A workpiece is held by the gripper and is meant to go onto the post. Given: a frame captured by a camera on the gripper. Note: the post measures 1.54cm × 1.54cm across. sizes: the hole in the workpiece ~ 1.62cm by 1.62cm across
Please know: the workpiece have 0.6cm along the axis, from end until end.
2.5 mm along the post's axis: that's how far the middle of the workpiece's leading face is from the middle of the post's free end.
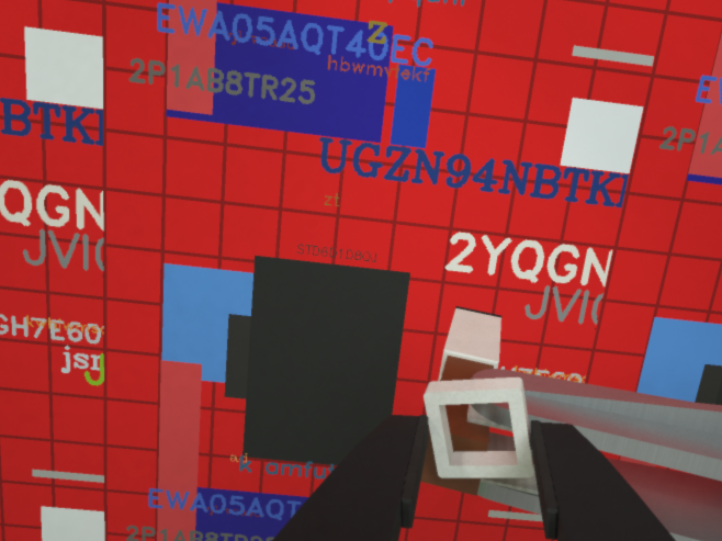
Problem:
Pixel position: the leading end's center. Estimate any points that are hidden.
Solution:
(480, 421)

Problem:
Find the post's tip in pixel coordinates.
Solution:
(452, 462)

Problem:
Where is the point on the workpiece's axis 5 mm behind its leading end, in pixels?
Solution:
(478, 433)

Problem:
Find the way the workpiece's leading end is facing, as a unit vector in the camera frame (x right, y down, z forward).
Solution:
[0.23, -0.24, 0.94]

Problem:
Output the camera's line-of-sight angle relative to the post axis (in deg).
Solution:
34°

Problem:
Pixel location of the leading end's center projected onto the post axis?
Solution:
(451, 468)

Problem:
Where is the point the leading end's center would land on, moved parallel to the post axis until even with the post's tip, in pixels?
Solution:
(481, 416)

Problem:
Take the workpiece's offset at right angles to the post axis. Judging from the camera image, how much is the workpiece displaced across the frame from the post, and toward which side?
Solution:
6 mm toward the right

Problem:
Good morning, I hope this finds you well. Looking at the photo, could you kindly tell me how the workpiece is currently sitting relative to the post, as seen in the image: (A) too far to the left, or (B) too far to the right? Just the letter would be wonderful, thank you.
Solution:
B

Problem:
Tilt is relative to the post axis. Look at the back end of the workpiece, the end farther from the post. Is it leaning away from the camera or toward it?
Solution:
Away

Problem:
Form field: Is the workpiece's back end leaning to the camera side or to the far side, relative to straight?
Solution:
The back end leans 3° to the far side.

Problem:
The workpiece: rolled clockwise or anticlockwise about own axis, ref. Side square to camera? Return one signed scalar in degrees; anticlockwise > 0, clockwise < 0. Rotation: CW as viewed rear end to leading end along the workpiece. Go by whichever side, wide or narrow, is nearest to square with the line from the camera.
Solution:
18

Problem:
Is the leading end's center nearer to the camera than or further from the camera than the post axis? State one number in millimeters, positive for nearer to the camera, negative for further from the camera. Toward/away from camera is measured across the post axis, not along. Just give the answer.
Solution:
14

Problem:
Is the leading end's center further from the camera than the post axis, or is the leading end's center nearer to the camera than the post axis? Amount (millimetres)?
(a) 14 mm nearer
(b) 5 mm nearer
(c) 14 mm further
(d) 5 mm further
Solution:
a

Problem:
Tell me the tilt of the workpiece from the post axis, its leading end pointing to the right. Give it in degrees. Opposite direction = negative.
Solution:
3

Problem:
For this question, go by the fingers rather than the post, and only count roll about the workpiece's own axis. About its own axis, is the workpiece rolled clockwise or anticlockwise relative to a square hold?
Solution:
anticlockwise

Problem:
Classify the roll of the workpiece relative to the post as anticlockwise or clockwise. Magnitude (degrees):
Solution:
anticlockwise, 19°

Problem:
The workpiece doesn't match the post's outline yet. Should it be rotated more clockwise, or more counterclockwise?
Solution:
It should be rotated more clockwise.

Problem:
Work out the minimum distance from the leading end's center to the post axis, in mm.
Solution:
15 mm
